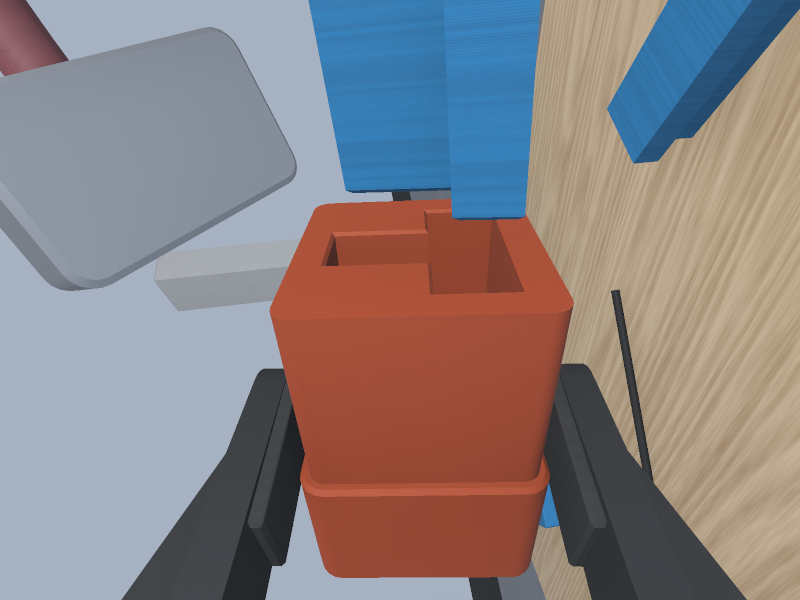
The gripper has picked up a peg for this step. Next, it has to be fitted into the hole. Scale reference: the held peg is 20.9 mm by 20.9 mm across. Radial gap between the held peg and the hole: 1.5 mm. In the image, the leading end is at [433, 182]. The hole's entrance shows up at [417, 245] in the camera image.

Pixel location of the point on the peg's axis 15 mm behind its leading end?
[424, 45]
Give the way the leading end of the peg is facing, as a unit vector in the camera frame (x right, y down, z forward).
[0.11, 0.78, 0.61]
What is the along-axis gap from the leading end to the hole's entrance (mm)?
9 mm
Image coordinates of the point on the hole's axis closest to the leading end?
[415, 182]
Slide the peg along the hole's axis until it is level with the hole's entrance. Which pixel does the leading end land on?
[433, 245]
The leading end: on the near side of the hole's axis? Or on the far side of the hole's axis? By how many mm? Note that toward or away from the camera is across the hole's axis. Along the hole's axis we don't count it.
0 mm
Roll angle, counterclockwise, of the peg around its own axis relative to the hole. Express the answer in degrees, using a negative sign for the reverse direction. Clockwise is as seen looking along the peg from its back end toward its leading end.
-9
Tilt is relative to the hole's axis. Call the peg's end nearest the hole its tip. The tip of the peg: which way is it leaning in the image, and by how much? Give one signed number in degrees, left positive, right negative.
-3°
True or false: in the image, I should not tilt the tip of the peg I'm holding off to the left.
False
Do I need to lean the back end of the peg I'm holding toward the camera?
No.
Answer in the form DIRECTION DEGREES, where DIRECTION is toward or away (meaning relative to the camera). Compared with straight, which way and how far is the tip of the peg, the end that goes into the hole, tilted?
away 5
